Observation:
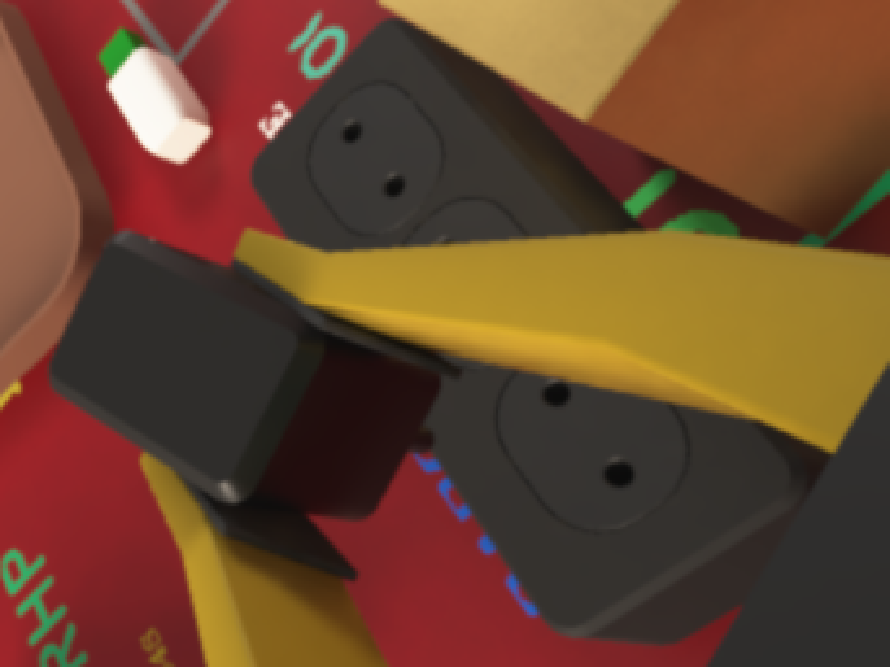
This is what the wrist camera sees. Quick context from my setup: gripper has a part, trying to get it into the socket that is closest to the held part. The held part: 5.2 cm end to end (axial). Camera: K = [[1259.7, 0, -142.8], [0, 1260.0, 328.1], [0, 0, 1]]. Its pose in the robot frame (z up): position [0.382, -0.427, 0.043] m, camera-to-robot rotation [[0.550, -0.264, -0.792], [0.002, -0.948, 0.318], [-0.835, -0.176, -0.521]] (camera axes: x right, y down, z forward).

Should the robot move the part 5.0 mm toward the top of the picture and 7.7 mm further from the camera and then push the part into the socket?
Not yet. Swing the part's tail end 9.0° further from the camera, pivoting on its tip. Twist it 25.6° clockwise, as seen from its tail end. Then make that move, and guide it straight in.
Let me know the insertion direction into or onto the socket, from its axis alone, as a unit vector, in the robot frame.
[0.00, 0.00, -1.00]
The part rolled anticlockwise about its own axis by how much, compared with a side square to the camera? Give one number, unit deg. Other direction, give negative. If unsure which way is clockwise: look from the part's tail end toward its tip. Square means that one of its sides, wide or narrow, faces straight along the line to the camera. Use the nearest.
-12.2
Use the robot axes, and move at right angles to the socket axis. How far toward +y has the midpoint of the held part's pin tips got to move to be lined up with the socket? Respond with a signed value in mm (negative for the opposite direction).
7.8
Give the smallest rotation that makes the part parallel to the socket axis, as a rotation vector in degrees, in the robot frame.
[-2, -9, 0]
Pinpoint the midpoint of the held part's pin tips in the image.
(365, 411)
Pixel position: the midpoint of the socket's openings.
(586, 432)
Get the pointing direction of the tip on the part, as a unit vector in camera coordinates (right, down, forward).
[0.74, 0.17, 0.65]
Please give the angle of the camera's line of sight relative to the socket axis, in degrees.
28.4°
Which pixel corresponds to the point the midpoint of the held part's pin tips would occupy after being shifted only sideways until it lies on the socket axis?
(332, 369)
